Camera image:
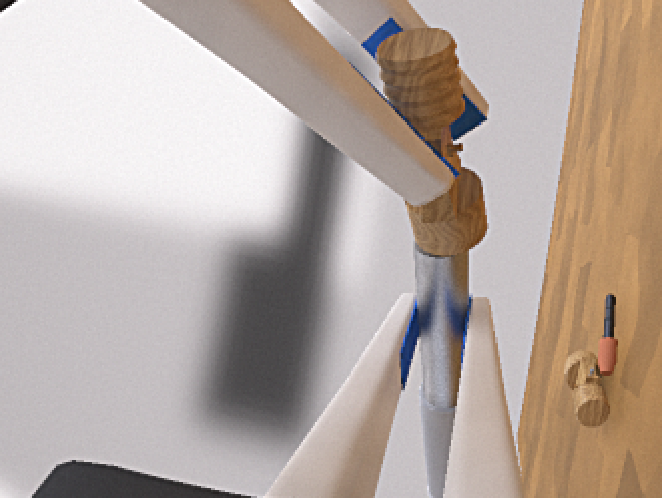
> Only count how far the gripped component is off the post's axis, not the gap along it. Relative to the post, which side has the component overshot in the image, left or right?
Right

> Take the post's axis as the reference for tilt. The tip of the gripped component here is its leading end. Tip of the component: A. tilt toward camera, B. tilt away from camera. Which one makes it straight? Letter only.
A

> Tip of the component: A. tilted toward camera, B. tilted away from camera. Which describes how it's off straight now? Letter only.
B

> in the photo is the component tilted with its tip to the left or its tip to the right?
right
